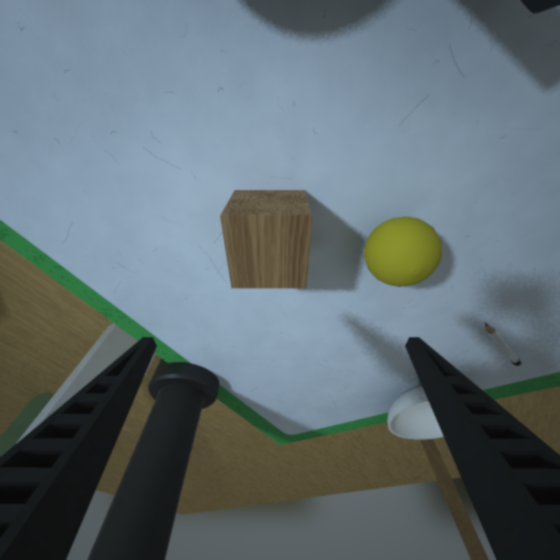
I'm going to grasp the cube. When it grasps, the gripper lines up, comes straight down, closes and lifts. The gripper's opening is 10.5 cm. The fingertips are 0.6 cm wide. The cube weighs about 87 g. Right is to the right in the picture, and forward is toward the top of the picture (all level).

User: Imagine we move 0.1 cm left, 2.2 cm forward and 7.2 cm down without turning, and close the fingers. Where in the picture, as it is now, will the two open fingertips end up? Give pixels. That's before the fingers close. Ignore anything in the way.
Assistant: [192, 223] and [365, 223]

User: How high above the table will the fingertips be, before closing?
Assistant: 4.6 cm

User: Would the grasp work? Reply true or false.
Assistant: true

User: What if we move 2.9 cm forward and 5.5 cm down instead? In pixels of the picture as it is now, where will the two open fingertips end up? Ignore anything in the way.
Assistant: [182, 224] and [379, 223]

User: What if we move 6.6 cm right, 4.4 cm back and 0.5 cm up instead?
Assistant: [306, 405] and [512, 405]

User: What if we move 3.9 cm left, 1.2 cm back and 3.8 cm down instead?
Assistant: [122, 301] and [304, 301]

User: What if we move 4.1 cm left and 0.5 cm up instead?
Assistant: [48, 351] and [310, 351]
